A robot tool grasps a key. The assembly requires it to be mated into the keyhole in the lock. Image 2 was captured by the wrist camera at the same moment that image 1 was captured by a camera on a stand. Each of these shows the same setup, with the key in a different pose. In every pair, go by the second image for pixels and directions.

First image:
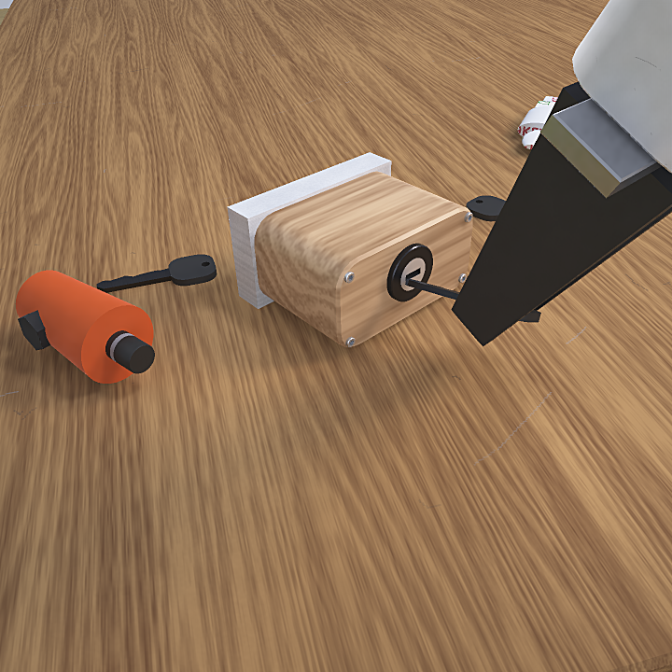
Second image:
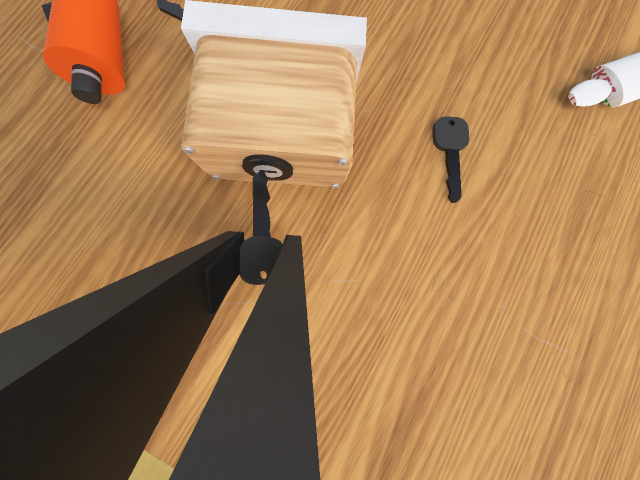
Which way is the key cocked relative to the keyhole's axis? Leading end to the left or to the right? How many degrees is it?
Left, 6°
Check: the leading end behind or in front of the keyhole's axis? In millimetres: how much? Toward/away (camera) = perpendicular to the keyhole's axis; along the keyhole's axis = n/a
Behind, 2.4 mm
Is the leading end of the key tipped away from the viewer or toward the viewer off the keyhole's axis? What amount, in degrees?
Away, 8°
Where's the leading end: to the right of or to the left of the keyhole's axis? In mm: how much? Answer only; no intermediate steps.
Left, 3.1 mm
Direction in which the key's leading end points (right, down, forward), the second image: [-0.08, -0.97, 0.24]

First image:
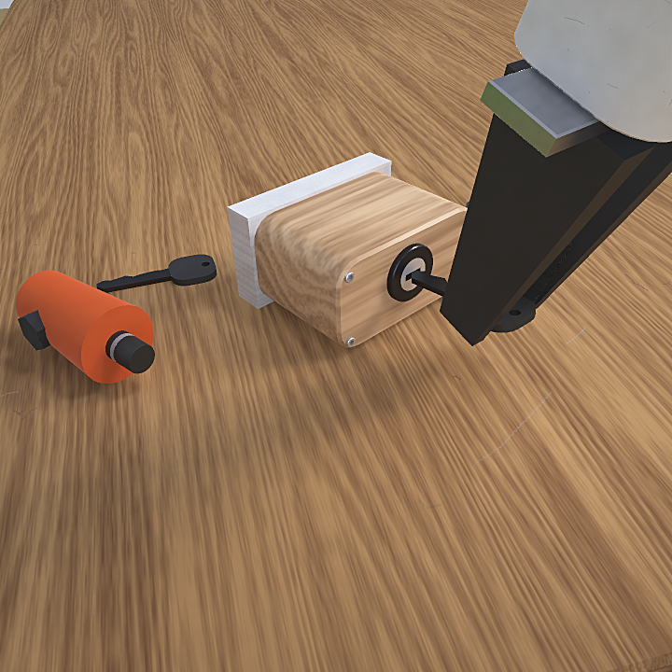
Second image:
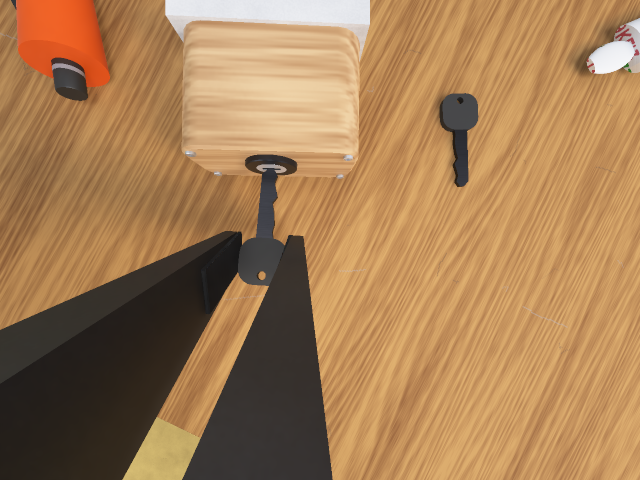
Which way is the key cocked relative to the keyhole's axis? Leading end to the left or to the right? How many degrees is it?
Right, 4°
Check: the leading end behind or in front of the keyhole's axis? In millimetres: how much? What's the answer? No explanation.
In front, 0.1 mm
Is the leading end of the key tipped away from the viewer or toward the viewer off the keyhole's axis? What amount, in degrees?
Away, 7°
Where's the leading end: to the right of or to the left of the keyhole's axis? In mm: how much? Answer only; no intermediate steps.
0.0 mm
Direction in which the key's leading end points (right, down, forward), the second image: [0.06, -0.99, 0.13]

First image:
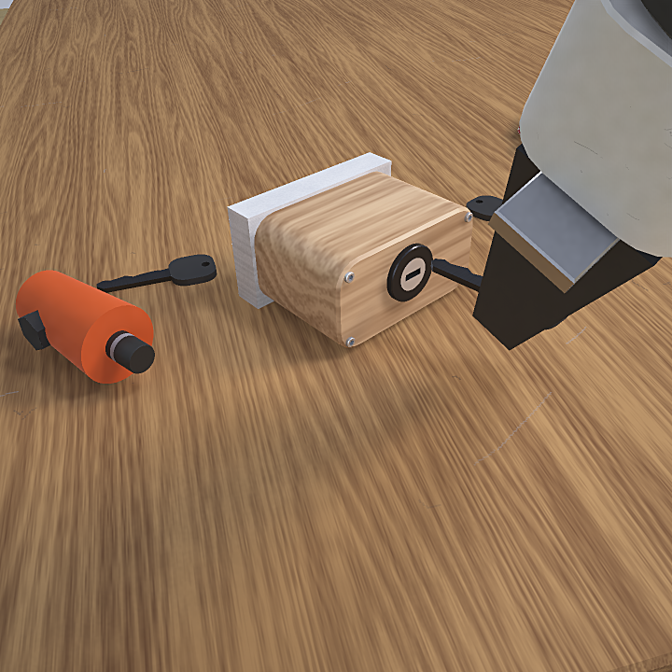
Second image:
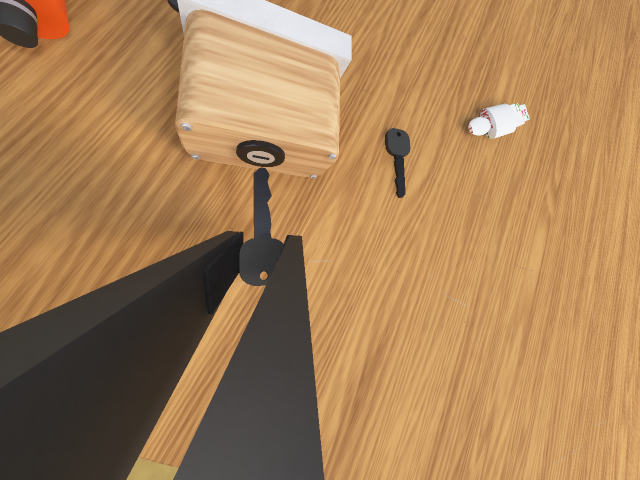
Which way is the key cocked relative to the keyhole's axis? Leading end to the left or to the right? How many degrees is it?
Left, 4°
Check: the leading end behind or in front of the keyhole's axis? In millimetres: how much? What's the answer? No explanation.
In front, 9.8 mm
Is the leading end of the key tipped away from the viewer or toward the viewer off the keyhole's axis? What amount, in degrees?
0°
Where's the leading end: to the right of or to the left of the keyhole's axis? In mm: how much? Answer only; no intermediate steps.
Right, 1.0 mm
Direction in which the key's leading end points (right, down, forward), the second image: [-0.04, -0.99, 0.10]
